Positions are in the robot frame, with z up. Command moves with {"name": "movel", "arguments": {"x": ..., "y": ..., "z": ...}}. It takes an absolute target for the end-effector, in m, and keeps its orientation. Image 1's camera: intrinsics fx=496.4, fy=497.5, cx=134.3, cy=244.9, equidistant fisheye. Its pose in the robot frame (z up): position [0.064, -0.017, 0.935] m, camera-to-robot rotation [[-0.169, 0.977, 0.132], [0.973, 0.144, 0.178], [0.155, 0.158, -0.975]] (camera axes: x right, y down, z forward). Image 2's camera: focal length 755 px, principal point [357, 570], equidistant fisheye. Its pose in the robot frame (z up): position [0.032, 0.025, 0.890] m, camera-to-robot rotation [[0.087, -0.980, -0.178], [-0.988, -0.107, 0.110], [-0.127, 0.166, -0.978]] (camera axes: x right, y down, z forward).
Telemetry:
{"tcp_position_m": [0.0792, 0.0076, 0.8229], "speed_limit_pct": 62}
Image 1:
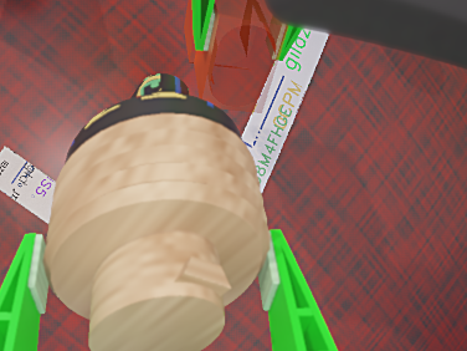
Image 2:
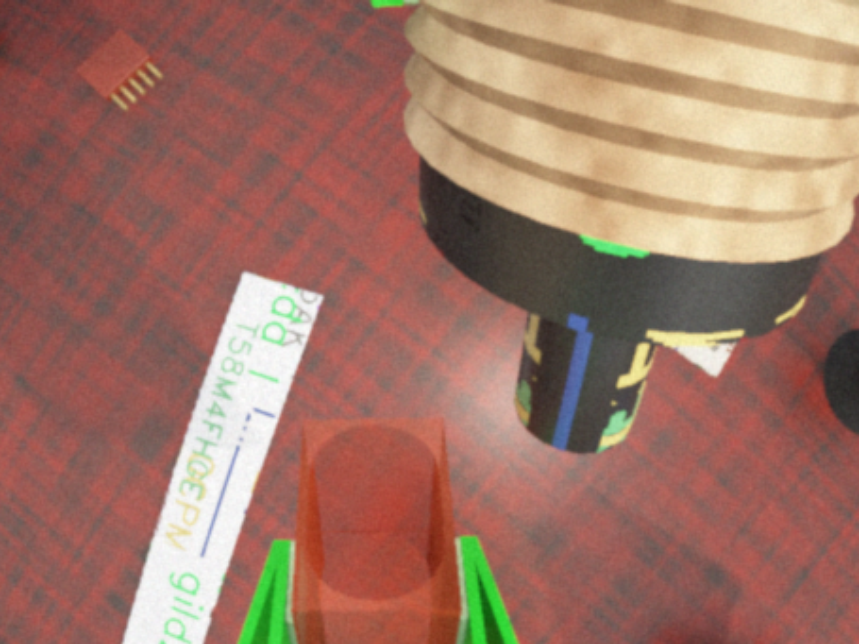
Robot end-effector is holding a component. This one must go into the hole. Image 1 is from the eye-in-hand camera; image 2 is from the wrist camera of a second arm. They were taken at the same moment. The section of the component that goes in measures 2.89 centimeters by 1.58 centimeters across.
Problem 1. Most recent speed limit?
62%
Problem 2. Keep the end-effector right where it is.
{"name": "movel", "arguments": {"x": 0.0792, "y": 0.0076, "z": 0.8229}}
